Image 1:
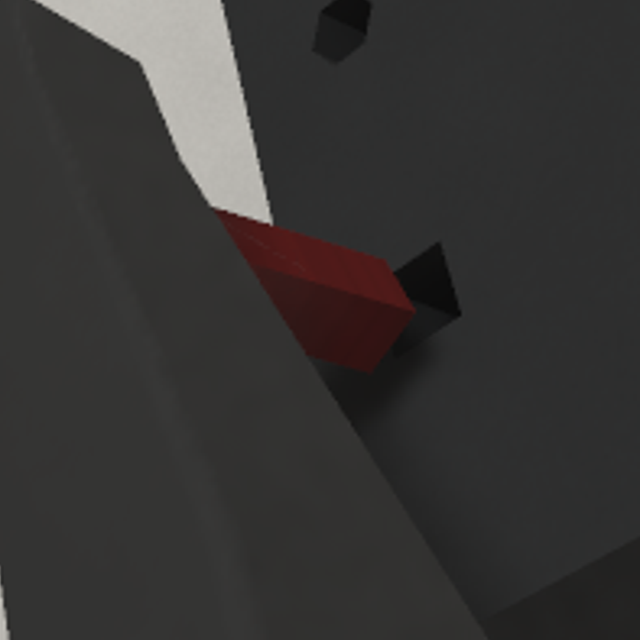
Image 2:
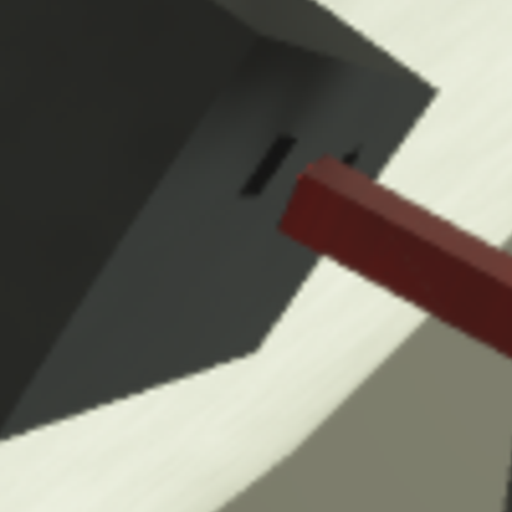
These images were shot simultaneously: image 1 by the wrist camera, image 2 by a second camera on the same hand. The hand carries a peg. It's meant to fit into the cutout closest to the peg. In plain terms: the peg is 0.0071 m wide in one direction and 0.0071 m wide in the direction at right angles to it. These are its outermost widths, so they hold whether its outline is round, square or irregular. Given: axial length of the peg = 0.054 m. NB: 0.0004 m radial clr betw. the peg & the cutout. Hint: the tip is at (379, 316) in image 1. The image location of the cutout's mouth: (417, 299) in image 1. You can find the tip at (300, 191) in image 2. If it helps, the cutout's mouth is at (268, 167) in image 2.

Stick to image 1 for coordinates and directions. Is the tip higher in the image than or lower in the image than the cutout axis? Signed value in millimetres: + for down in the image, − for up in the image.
2.6
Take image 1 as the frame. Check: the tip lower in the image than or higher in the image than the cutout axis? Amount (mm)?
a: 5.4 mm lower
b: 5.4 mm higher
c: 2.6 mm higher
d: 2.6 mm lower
d
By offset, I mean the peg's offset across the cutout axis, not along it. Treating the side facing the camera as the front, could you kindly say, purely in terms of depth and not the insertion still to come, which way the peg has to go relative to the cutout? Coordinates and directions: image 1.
Toward the back
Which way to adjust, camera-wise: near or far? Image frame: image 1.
Far.
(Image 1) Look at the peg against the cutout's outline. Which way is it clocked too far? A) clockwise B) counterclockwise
B
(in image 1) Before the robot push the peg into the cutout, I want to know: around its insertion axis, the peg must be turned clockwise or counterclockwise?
Clockwise
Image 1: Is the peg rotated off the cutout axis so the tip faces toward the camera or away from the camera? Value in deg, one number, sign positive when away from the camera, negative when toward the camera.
-7
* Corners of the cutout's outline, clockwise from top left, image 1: (375, 284), (440, 240), (461, 315), (394, 359)
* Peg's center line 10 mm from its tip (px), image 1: (285, 288)
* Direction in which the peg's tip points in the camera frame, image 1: [0.88, 0.27, 0.39]
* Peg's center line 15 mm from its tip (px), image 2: (426, 260)
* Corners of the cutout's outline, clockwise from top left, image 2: (278, 135), (299, 137), (258, 197), (235, 197)
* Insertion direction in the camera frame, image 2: [-0.80, -0.59, 0.02]
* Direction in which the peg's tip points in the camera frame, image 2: [-0.88, -0.48, 0.00]
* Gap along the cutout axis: 5.2 mm
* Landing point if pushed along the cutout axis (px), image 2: (262, 162)
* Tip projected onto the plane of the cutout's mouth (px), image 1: (421, 332)
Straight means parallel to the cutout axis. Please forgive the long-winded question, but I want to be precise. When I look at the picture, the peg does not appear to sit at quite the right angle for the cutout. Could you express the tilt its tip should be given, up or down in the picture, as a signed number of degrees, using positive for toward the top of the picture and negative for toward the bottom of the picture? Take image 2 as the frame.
+8°
